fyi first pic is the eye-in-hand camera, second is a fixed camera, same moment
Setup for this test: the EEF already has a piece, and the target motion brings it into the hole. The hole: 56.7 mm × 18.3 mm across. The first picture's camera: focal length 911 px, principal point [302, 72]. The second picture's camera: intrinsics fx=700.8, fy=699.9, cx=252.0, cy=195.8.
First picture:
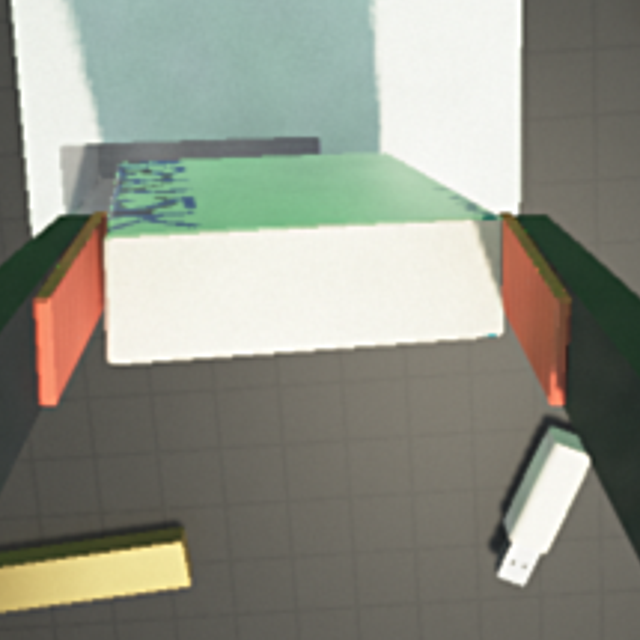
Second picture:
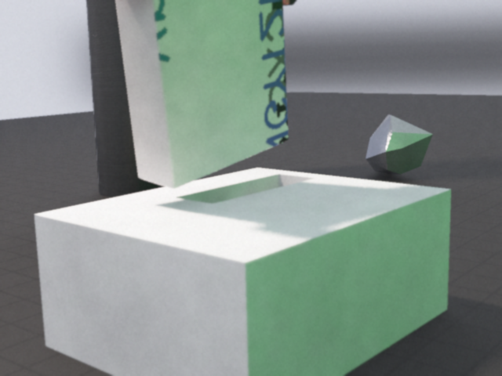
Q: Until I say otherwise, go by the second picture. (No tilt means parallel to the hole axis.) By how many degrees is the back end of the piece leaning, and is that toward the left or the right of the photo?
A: 2°, toward the left.

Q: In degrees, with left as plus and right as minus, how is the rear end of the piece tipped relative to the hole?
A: +2°

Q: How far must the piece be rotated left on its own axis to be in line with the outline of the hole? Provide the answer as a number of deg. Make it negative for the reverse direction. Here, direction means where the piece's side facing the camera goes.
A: -2

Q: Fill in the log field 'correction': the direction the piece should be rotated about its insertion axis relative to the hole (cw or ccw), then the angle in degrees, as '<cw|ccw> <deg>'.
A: ccw 2

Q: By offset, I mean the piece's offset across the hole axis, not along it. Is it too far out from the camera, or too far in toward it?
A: Too far in toward the camera, 10.7 mm.

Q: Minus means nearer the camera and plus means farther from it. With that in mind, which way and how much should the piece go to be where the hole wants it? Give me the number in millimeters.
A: +10.7 mm

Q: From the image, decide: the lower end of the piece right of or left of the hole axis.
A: Left

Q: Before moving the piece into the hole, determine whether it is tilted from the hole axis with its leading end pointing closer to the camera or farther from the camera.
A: Farther

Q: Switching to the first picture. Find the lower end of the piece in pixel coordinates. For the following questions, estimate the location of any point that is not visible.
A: [258, 199]

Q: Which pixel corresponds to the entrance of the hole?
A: [191, 181]

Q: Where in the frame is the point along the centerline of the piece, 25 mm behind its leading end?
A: [275, 227]

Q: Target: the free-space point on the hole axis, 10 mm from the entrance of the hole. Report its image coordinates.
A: [185, 195]

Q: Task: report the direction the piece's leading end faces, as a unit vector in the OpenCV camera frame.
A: [-0.17, -0.06, 0.98]

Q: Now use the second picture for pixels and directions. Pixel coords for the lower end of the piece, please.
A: [217, 158]

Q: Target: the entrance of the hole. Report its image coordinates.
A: [249, 187]

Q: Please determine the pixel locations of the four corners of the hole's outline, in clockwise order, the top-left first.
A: [173, 197], [278, 173], [316, 178], [212, 203]

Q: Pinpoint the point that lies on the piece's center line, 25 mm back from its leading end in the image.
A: [211, 86]

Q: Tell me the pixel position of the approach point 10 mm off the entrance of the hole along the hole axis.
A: [248, 159]

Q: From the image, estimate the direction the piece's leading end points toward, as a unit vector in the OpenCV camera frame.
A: [0.06, 0.92, 0.39]

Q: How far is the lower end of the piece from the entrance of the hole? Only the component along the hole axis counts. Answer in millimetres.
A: 12.3 mm

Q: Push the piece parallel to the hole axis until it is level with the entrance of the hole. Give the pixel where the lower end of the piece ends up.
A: [218, 193]

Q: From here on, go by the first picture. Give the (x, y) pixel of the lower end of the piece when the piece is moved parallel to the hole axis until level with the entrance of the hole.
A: [261, 181]
